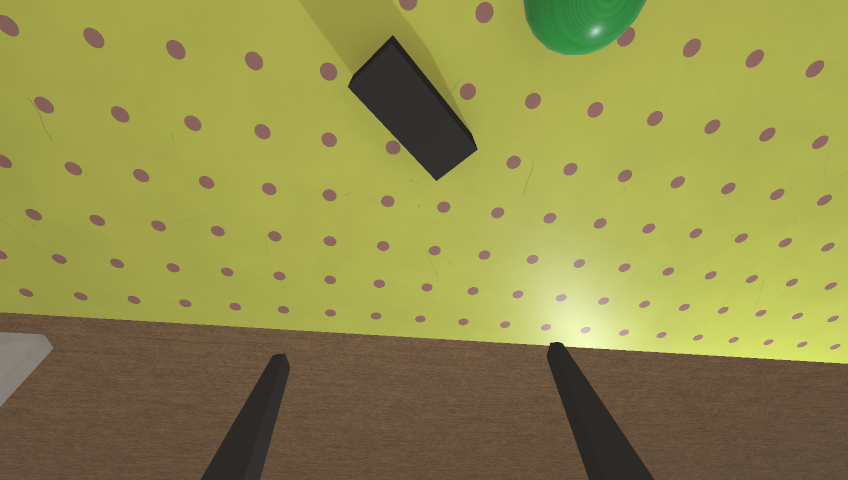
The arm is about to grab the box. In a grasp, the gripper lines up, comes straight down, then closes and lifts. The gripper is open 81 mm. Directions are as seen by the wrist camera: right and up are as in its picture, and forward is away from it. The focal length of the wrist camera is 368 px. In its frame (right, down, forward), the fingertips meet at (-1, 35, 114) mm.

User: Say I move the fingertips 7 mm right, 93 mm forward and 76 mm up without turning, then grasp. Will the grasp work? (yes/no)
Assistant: no

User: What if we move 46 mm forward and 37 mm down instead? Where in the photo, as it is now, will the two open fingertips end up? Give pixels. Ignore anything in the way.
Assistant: (326, 410) and (513, 401)

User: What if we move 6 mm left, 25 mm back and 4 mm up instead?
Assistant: (224, 375) and (557, 360)

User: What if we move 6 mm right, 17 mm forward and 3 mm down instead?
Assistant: (323, 351) and (549, 342)

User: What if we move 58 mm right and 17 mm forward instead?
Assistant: (468, 344) and (693, 334)
